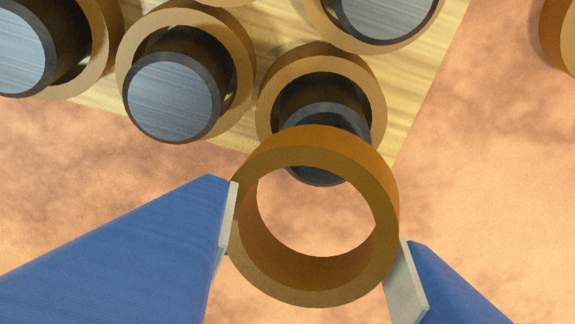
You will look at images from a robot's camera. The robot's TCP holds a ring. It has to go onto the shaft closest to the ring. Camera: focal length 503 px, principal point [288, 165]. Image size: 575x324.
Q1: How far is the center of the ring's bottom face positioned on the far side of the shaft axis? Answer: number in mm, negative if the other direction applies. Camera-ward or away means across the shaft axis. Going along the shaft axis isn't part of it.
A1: 6.7

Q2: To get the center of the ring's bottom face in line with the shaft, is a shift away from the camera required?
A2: no

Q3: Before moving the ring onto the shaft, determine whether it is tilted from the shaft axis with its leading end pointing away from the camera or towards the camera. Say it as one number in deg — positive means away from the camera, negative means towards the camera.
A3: 8

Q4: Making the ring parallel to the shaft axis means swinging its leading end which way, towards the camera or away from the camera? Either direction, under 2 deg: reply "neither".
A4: towards
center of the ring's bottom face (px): [316, 202]
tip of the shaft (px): [325, 149]
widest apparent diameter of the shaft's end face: 80 px
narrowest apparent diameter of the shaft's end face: 72 px
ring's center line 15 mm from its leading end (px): [305, 230]
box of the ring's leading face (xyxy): [239, 124, 399, 272]
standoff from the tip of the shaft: 15.5 mm
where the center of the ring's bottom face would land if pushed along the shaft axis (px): [314, 172]
